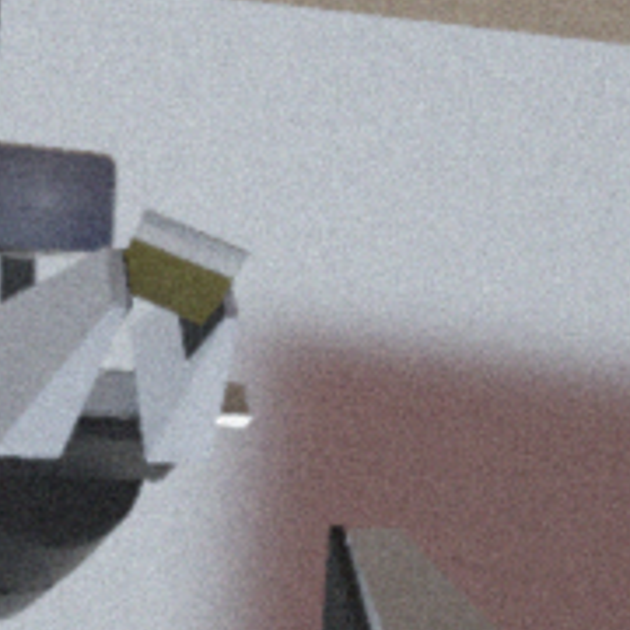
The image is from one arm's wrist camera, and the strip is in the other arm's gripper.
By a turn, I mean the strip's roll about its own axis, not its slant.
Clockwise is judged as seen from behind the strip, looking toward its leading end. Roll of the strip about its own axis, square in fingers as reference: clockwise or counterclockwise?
Counterclockwise

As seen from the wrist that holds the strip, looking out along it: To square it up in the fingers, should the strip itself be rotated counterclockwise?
No

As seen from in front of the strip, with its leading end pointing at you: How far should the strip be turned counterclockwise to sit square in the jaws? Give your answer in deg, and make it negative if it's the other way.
24
